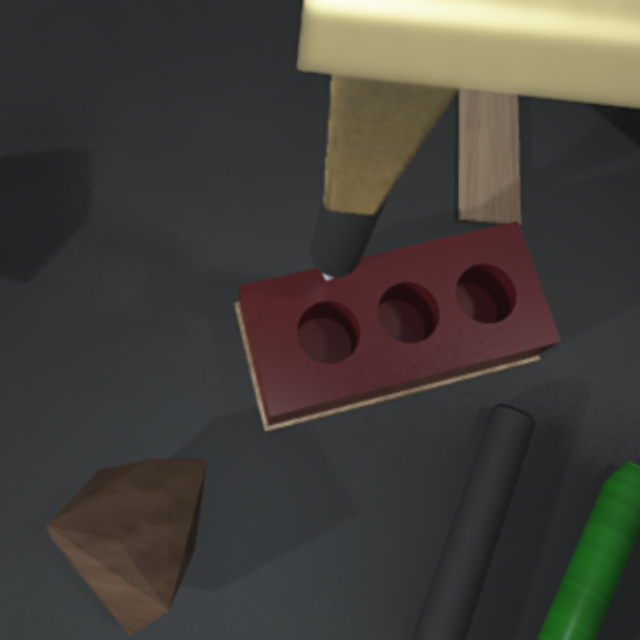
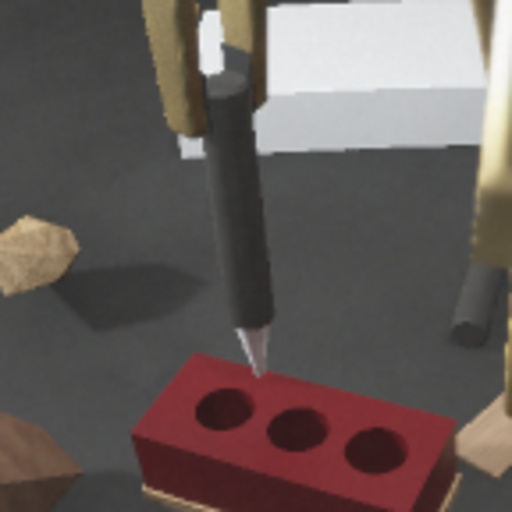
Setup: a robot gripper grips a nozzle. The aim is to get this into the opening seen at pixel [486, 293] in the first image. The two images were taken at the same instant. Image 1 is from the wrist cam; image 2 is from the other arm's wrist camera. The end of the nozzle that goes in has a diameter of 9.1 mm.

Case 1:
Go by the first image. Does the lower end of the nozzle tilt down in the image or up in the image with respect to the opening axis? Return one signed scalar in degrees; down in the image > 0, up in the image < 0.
1
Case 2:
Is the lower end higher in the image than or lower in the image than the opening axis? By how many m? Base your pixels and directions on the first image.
Higher, 0.0031 m
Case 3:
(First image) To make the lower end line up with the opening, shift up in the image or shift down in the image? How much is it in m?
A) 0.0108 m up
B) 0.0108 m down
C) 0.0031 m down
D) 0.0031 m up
C
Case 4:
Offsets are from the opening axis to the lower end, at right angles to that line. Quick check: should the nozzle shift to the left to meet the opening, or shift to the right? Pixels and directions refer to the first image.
It should shift to the right.
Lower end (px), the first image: [328, 276]
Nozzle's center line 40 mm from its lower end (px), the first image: [346, 222]
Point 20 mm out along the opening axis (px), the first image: [508, 271]
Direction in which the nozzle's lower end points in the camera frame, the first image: [-0.07, 0.37, 0.93]
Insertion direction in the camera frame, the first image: [-0.07, 0.36, 0.93]
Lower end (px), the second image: [260, 375]
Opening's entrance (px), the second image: [376, 450]
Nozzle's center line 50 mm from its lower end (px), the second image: [237, 210]
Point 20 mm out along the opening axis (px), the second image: [372, 388]
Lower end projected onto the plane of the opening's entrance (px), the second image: [260, 378]
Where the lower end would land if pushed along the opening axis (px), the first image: [327, 278]
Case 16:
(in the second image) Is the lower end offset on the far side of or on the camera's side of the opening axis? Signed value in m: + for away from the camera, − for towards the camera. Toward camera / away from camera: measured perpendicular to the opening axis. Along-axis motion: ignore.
0.0303
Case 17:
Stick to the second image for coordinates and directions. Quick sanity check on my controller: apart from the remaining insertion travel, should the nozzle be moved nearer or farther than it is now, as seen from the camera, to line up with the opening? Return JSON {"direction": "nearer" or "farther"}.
{"direction": "nearer"}
